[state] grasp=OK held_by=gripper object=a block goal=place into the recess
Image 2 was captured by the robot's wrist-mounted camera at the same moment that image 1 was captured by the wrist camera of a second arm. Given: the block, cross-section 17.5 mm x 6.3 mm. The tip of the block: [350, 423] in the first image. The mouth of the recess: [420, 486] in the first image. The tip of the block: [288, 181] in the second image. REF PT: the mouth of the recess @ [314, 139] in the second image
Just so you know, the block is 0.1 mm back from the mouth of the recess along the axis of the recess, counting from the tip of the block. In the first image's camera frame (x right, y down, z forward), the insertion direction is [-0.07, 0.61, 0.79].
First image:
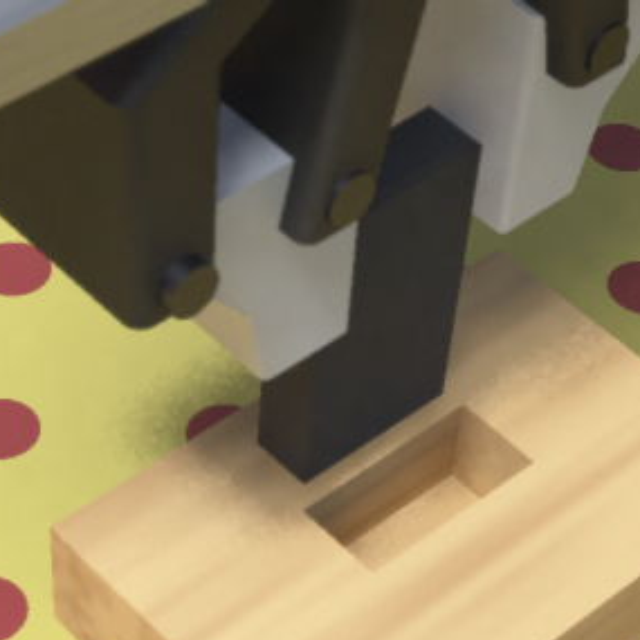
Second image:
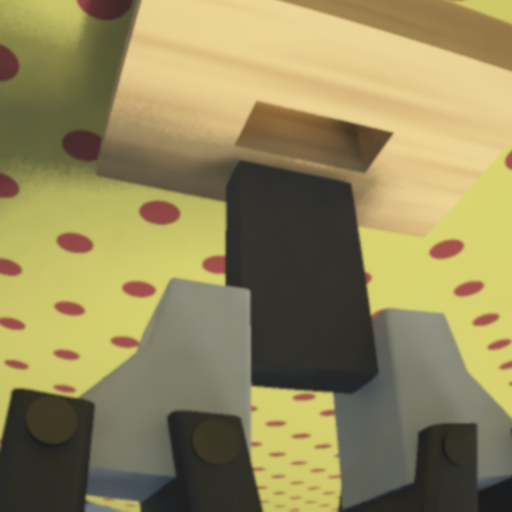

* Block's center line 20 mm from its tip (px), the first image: [368, 265]
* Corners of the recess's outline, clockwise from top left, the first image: [302, 510], [463, 404], [534, 462], [373, 573]
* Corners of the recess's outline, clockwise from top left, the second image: [256, 99], [394, 132], [364, 173], [234, 145]
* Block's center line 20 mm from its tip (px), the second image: [297, 301]
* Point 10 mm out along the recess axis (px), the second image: [322, 196]
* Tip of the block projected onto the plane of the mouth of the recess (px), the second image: [288, 180]
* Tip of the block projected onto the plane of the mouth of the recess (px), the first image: [350, 424]

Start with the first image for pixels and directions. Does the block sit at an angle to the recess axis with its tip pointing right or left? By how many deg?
0.0°

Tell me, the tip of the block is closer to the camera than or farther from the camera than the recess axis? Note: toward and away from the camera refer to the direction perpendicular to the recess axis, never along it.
Farther

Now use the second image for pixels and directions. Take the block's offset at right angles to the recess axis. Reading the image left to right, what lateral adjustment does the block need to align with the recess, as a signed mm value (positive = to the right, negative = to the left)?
+4.3 mm
